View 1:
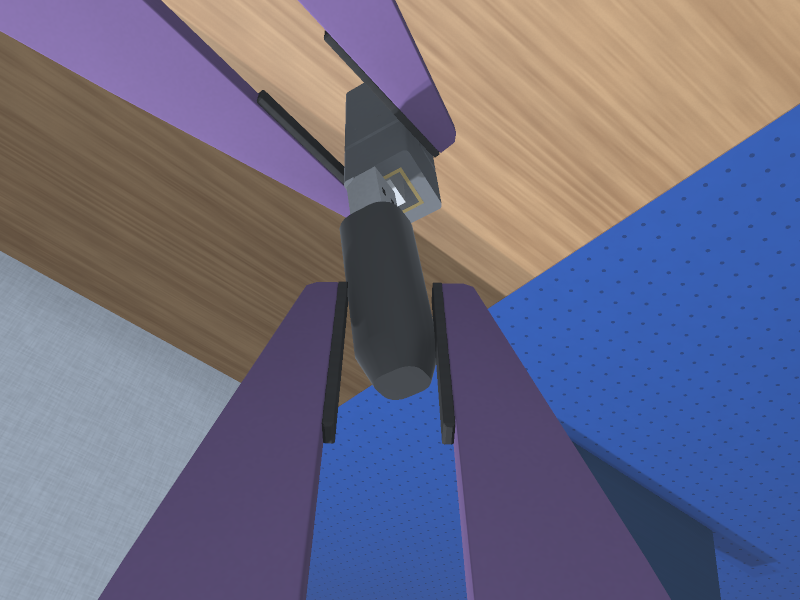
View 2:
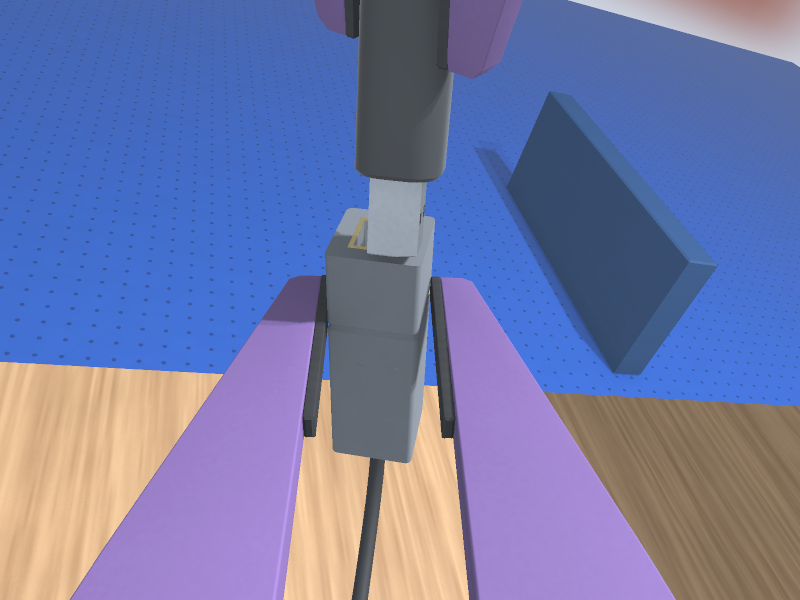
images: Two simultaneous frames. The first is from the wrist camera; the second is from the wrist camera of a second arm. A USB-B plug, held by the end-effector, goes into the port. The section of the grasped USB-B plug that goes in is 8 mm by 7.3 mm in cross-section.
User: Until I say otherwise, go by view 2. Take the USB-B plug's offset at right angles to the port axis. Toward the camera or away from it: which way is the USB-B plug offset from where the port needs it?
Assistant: Toward
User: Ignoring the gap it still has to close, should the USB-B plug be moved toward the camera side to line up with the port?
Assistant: No
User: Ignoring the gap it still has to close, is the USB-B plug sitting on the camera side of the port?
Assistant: Yes
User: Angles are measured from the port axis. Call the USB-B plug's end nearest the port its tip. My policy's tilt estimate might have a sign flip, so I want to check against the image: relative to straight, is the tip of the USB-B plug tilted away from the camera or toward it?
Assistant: The tip is tilted toward the camera.
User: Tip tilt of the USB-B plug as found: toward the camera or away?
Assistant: As found, the tip is tilted 10.1° toward the camera.
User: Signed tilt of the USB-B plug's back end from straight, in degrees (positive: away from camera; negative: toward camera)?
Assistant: +10.1°
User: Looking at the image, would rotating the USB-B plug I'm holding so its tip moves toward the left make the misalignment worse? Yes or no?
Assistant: Yes
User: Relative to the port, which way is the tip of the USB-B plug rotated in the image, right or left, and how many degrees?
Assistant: Left, 1.8 degrees
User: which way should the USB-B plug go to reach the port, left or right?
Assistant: left
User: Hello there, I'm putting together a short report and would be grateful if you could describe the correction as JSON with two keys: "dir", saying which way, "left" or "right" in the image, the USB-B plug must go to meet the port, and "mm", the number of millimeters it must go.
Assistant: {"dir": "left", "mm": 2}
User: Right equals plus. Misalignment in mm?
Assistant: 2 mm
